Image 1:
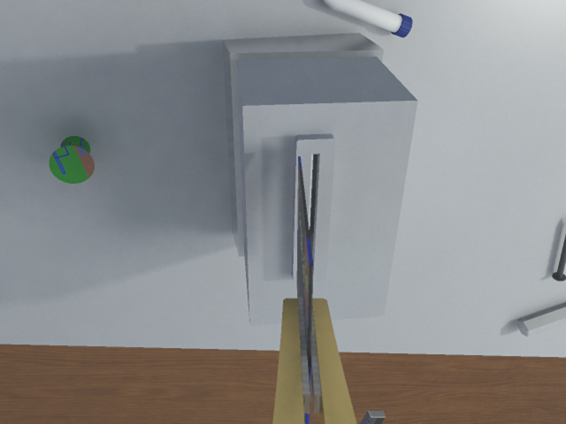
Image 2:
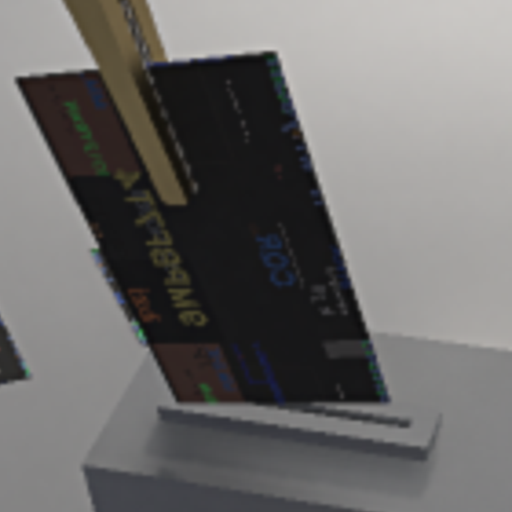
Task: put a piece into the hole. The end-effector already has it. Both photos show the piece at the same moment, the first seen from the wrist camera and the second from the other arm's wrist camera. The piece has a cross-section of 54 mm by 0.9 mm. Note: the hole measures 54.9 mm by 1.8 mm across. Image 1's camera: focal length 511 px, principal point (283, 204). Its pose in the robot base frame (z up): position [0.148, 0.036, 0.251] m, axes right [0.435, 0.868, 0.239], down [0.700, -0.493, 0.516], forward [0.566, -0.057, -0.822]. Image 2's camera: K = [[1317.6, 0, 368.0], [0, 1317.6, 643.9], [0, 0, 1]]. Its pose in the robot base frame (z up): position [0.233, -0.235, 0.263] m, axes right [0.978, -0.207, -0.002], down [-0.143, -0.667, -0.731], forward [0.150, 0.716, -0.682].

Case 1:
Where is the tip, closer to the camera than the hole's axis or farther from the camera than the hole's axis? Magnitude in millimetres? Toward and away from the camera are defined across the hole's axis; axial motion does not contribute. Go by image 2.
5.7 mm closer
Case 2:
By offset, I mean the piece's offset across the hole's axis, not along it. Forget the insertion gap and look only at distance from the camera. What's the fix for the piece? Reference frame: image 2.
Move it away from the camera.
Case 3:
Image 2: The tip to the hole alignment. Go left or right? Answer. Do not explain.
right
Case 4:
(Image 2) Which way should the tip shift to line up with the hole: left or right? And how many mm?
3.7 mm right
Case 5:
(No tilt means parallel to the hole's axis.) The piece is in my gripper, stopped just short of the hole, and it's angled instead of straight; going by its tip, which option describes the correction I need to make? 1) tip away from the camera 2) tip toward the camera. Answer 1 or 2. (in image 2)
2
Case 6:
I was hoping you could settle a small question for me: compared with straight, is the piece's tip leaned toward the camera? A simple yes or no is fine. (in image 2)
No
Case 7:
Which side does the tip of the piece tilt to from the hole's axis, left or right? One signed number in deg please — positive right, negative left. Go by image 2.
13
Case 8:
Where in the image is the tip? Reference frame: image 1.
(298, 223)
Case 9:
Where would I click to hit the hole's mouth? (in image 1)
(312, 216)
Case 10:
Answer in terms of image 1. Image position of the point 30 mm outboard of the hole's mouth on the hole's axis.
(326, 263)
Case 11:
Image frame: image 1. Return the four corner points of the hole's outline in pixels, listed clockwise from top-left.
(313, 156), (318, 156), (312, 269), (308, 269)
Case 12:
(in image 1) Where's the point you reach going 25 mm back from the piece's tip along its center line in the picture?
(300, 252)
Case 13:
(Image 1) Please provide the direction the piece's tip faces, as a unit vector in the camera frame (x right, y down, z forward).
[0.00, -0.36, 0.93]
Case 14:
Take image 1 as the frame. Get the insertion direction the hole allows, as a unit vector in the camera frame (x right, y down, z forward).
[-0.11, -0.53, 0.84]
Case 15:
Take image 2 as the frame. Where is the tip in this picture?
(281, 403)
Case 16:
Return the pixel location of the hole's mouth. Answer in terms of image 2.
(297, 407)
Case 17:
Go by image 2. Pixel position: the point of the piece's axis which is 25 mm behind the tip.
(247, 321)
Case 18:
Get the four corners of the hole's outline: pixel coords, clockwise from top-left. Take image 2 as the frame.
(193, 389), (406, 421), (405, 425), (191, 393)
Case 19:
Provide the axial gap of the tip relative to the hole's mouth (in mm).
6.3
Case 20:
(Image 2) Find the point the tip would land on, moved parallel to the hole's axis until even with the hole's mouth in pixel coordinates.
(283, 424)
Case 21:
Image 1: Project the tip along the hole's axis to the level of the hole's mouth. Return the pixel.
(296, 214)
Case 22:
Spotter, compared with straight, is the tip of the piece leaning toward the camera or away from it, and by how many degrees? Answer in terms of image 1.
Away from the camera, 12°
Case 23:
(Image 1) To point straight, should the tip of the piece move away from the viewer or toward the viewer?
toward
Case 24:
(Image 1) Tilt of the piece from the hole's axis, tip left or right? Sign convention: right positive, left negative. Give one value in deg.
3
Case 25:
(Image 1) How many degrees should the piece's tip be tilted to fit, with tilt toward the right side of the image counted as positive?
-3°
